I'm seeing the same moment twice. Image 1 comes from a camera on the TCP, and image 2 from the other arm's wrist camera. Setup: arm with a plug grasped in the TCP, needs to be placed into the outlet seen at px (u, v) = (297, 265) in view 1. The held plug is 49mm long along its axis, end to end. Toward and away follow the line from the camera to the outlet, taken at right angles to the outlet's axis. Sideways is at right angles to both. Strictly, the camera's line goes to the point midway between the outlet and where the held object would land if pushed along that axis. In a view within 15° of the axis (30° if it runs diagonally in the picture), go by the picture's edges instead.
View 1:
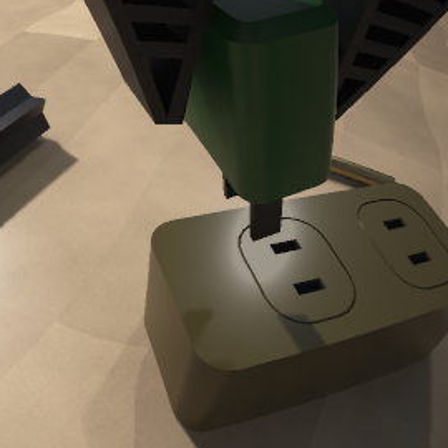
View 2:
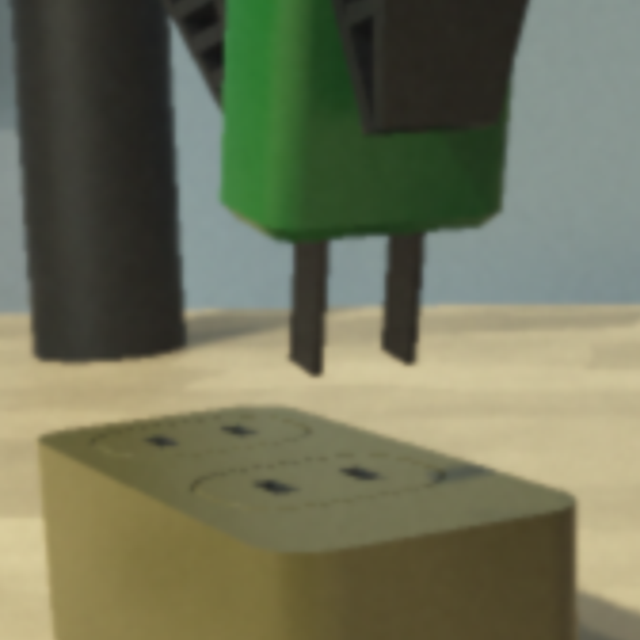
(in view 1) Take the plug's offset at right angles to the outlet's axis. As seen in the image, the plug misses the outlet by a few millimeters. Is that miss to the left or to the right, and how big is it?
To the left, 14 mm
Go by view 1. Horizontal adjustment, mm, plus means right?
14 mm
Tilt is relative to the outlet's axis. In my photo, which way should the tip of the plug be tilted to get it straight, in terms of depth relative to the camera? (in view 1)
Toward the camera
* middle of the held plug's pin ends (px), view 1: (251, 213)
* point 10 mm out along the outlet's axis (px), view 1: (309, 236)
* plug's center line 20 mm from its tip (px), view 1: (249, 136)
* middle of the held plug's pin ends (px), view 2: (352, 364)
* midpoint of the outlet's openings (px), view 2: (318, 480)
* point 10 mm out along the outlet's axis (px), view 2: (314, 405)
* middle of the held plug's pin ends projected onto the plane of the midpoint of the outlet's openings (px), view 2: (358, 505)
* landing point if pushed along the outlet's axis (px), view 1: (236, 270)
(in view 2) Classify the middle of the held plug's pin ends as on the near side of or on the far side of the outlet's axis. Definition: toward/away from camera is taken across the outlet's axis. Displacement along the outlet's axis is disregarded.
near side
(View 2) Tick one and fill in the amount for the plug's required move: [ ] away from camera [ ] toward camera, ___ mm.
Away from camera, 15 mm
